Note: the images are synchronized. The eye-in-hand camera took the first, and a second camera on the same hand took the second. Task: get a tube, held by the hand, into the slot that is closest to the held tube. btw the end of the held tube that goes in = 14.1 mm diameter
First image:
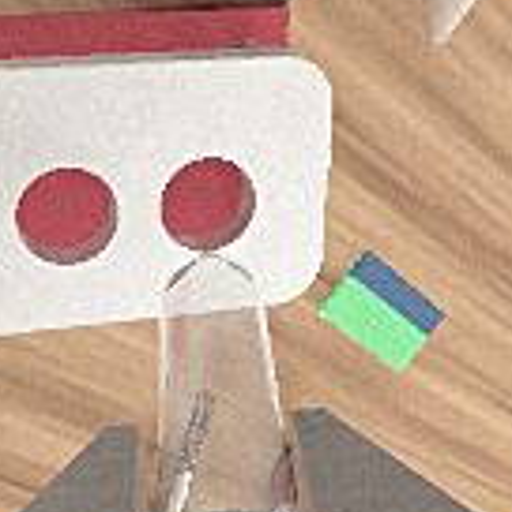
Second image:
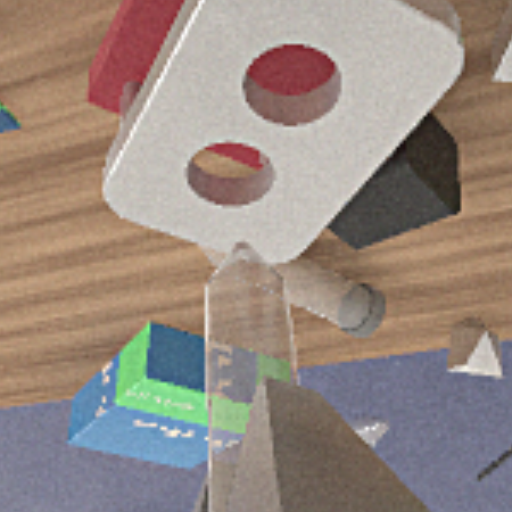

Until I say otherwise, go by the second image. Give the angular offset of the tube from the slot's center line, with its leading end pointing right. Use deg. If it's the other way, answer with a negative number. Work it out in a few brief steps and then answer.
Leading end at (242, 249)
30 mm back along its center line: (251, 369)
If it were straight, that would be at (243, 396)
The difference has a component of 7.7 px right
At about 6.3 px/mm, that's 7.7 / 6.3 = 1.2 mm
Its tail end leans asin(1.2 / 30) = 2° that way, so its leading end points left
So: -2

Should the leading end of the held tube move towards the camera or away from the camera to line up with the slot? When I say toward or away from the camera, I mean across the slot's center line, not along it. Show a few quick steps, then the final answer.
The second image: leading end at (242, 249), slot at (230, 175)
The first image: leading end at (209, 261), slot at (208, 205)
Let g be the gap along the axis, d the offset away from the second image's camera, and s the offset to the right in the second image
s ≈ 2.1 mm
In the second image it looks 12.4 mm out along the axis: 0.72 g + 0.69 d - 0.01 s = 12.4
In the first image it looks -5.0 mm across the axis (right is positive): 0.99 d + 0.16 s = -5.0
Solving: g = 22.4 mm, d = -5.4 mm
So: away

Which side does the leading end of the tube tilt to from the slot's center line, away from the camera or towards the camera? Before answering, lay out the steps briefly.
If it were straight, the tube would be seen about 51° from end-on
It's seen about 37° from end-on
Its tail end leans 51 - 37 = 14° towards the camera, so its leading end points away from the camera
So: away
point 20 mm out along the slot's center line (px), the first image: (241, 249)
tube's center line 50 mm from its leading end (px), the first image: (223, 477)
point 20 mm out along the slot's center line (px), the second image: (230, 258)
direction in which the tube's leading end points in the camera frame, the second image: [-0.09, -0.77, 0.63]
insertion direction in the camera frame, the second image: [-0.04, -0.90, 0.43]
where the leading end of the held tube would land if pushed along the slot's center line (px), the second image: (241, 155)
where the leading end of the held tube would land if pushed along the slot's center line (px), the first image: (175, 211)
